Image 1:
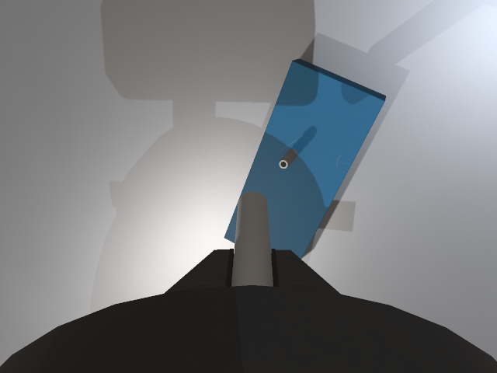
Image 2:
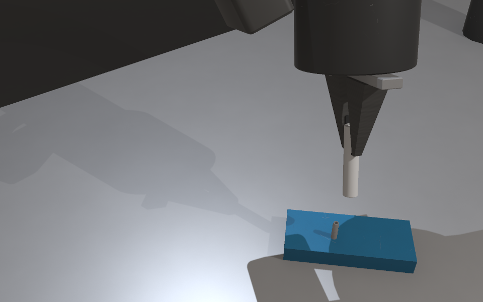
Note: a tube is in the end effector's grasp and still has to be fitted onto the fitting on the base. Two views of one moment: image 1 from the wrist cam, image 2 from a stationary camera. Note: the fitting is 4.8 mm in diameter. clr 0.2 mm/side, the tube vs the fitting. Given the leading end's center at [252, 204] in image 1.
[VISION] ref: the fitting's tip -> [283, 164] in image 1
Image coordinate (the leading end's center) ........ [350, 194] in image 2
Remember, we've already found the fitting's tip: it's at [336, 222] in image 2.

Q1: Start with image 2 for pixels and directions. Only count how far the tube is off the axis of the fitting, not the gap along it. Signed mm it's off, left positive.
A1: -6 mm

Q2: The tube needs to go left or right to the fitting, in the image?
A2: Left

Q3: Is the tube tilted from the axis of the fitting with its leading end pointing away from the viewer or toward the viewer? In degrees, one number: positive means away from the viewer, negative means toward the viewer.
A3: -18

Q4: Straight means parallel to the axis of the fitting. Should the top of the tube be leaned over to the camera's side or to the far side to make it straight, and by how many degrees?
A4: To the camera's side, 18 degrees.

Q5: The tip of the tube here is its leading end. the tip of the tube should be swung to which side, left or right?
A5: left

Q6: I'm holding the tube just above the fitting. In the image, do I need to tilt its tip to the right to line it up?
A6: No
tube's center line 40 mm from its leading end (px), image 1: [252, 274]
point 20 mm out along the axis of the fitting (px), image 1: [269, 181]
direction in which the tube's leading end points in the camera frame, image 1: [0.00, -0.41, 0.91]
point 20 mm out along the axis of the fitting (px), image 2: [339, 203]
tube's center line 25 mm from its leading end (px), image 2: [351, 161]
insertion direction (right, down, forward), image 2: [0.01, 0.78, 0.62]
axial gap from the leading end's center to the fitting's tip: 30 mm
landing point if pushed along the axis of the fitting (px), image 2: [344, 224]
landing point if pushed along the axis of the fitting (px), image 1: [276, 176]
